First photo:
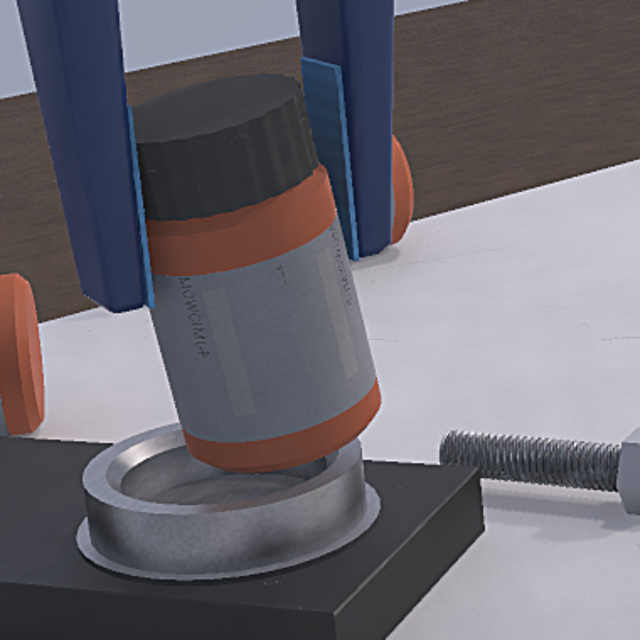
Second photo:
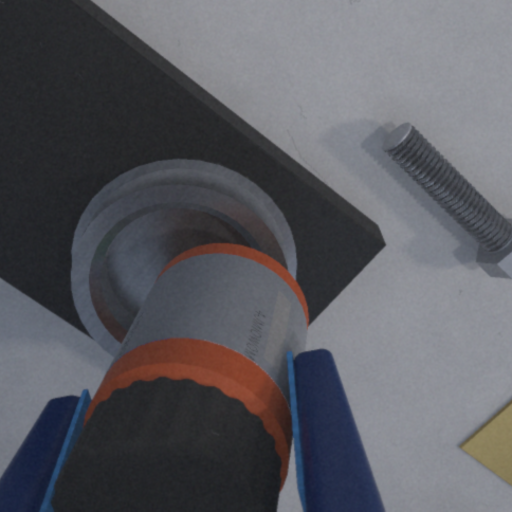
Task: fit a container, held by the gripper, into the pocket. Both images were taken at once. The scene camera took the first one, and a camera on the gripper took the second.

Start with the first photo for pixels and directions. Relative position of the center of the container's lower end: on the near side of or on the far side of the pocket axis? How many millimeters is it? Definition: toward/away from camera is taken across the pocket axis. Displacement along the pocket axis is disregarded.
1.0 mm to the near side
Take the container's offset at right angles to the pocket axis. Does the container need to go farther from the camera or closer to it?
Farther from the camera, by 1.0 mm.
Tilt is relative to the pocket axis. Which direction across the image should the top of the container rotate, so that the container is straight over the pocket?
Right
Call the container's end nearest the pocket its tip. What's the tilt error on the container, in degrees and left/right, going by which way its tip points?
8° right
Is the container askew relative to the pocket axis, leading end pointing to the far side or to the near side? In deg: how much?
4° to the far side
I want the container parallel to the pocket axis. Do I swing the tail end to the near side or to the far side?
Far side
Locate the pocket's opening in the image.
[222, 460]
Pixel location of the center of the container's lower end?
[286, 431]
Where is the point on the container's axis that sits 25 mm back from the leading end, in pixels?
[248, 282]
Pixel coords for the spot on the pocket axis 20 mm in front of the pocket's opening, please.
[208, 336]
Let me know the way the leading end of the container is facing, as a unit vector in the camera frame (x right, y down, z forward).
[0.22, 0.93, 0.30]
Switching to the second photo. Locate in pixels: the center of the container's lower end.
[230, 309]
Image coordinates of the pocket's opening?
[180, 287]
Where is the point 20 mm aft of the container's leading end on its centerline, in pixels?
[209, 371]
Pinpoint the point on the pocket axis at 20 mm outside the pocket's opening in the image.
[169, 341]
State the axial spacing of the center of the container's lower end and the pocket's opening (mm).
3.8
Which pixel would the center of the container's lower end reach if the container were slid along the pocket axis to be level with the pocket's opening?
[230, 300]
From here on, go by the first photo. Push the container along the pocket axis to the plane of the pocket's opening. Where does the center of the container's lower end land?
[289, 455]
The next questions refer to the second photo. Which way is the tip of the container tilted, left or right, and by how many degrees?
Right, 8 degrees
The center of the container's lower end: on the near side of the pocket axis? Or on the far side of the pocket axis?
Far side
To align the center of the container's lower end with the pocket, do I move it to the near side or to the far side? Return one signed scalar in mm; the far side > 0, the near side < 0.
-1.5
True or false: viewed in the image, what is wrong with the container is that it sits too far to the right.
True
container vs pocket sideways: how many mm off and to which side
10.2 mm, right
